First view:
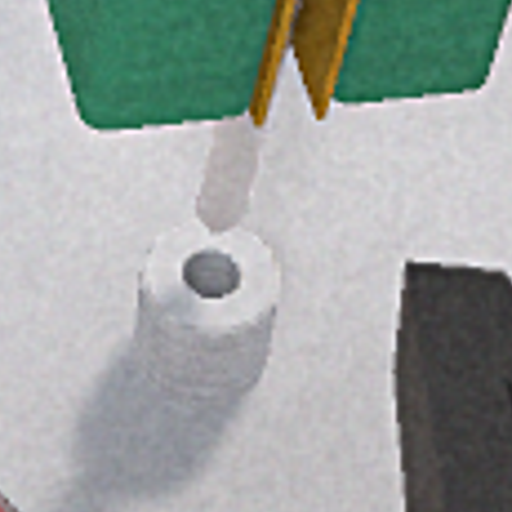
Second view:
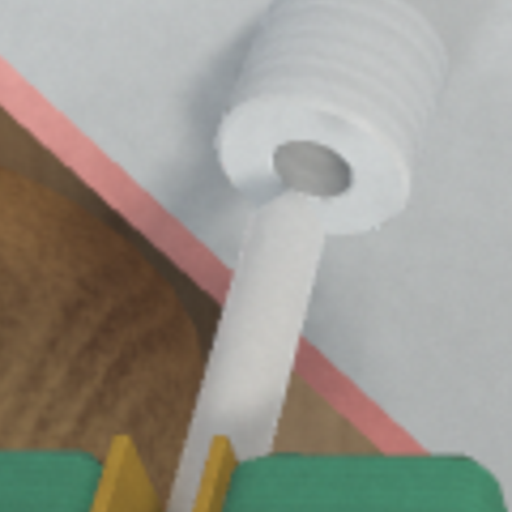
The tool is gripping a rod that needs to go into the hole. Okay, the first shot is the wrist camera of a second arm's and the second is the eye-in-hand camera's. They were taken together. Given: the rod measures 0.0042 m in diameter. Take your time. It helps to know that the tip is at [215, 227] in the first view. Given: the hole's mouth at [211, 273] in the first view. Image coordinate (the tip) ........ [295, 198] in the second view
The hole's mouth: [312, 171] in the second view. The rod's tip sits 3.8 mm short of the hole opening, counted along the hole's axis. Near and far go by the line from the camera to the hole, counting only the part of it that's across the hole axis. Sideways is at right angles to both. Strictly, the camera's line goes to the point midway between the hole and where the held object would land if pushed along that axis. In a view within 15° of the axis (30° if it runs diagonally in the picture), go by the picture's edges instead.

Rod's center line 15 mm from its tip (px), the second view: [241, 399]
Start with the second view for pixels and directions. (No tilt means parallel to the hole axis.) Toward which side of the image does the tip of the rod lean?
Left
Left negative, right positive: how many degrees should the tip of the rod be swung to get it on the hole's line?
4°
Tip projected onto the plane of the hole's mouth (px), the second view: [312, 151]
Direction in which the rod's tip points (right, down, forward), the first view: [-0.16, 0.74, 0.65]
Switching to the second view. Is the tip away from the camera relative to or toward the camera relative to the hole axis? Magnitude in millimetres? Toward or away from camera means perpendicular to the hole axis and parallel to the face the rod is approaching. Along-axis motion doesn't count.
Toward, 1.6 mm
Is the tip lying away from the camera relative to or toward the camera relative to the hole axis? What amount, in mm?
Toward, 1.6 mm
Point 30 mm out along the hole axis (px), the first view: [246, 35]
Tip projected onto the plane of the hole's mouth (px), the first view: [211, 256]
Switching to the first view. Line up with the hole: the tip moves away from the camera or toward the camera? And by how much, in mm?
Toward, 1.7 mm
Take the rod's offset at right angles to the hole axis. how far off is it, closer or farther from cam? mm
farther, 1.7 mm
